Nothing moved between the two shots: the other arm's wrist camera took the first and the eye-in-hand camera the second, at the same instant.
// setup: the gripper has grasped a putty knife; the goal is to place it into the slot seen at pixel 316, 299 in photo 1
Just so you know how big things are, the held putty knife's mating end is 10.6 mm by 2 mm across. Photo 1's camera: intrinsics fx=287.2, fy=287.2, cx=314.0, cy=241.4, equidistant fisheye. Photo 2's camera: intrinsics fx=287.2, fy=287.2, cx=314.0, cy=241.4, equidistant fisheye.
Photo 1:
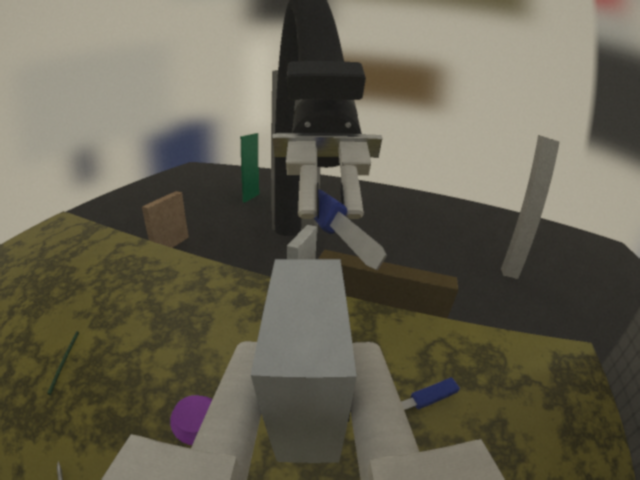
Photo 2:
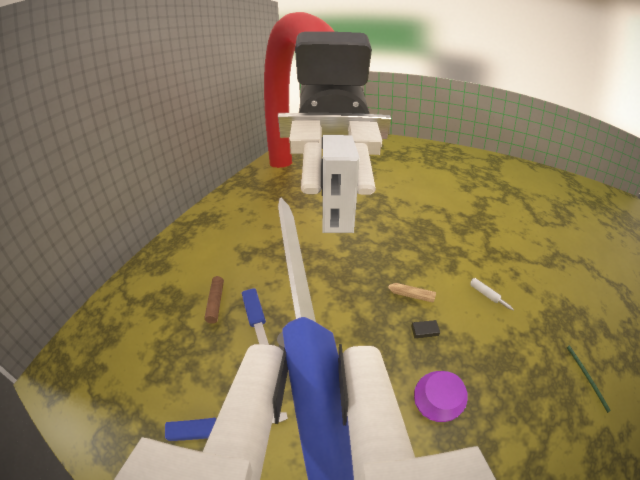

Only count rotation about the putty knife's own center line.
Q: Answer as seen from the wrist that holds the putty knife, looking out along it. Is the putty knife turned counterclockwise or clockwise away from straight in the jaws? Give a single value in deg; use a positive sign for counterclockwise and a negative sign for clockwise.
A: 31
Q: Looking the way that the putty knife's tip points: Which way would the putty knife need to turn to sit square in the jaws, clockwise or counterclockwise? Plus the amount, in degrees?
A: 31° clockwise
